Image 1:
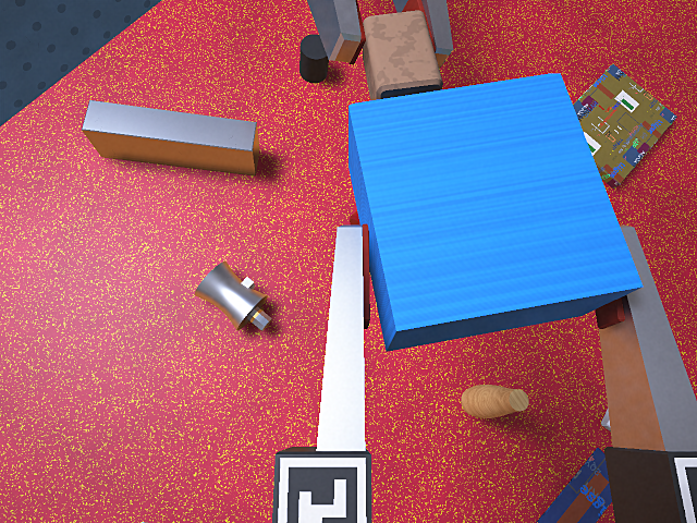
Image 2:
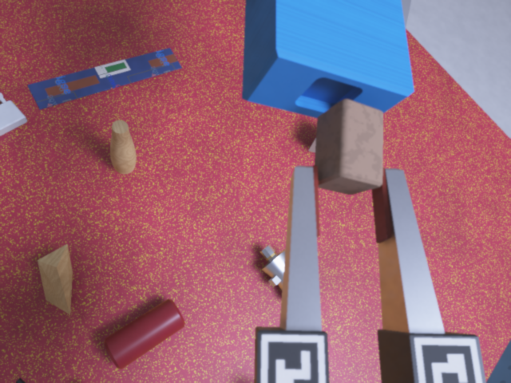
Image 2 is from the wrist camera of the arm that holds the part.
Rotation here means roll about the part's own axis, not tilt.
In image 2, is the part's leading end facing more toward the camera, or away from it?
Away

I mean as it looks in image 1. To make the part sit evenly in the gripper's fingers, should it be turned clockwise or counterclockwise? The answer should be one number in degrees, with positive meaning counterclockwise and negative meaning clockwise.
-21.8

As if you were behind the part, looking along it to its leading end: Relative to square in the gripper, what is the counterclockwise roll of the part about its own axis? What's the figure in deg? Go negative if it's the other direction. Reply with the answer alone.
-21.8
